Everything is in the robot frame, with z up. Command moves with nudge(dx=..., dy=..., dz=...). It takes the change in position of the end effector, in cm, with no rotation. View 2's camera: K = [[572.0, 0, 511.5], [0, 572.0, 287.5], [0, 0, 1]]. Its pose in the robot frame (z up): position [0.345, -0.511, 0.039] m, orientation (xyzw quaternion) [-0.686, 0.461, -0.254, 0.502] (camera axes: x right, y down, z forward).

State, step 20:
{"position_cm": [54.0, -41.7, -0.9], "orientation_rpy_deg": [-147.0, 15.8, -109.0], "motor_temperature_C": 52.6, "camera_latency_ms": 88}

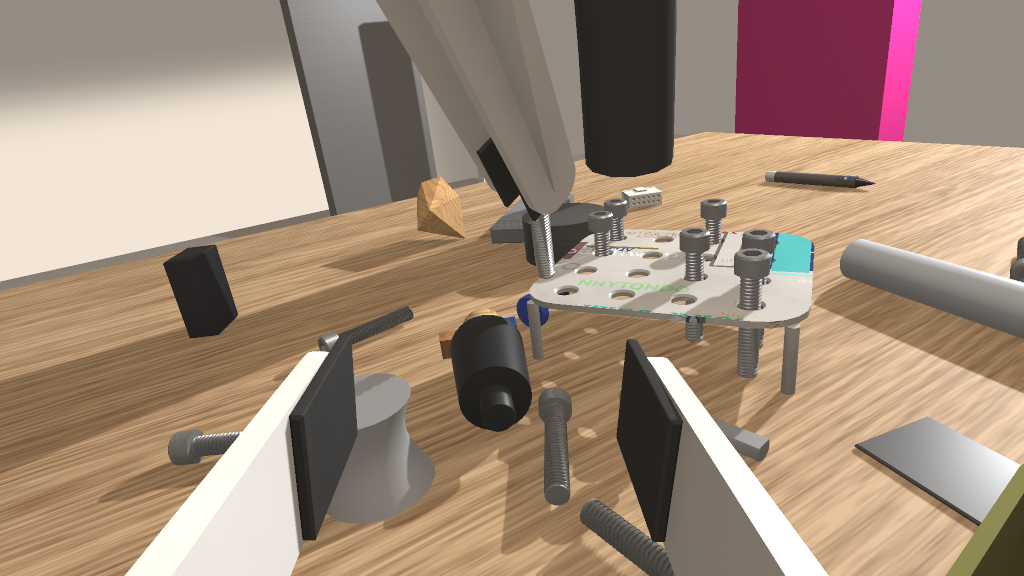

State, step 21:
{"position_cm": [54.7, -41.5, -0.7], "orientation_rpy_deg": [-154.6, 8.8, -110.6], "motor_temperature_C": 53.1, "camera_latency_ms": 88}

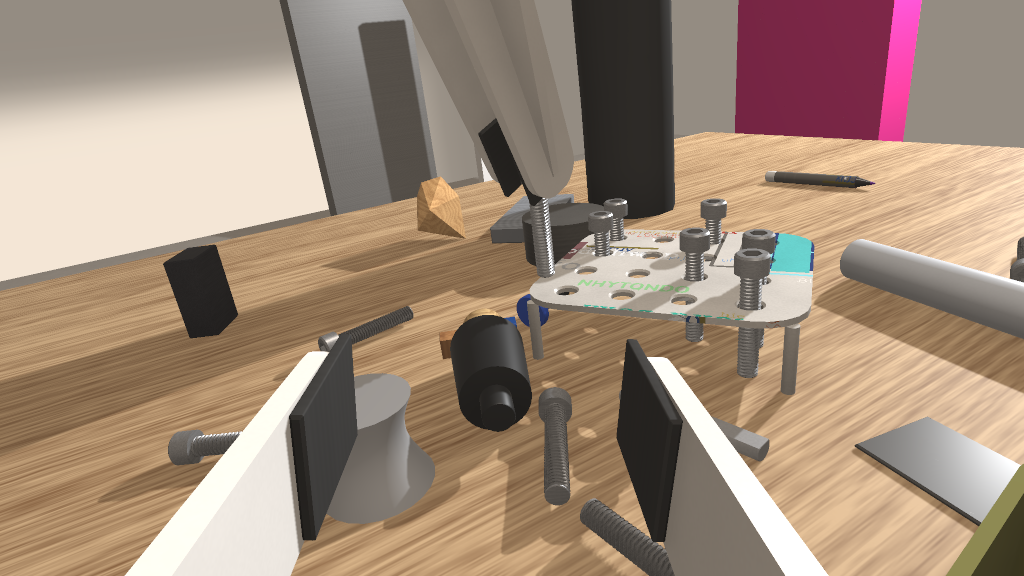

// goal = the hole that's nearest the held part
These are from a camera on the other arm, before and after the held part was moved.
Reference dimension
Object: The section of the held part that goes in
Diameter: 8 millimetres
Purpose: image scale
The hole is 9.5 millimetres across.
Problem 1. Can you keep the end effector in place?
nudge(dx=0.0, dy=0.0, dz=0.0)
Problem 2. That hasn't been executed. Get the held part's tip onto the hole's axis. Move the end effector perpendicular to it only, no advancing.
nudge(dx=0.6, dy=-0.6, dz=0.0)
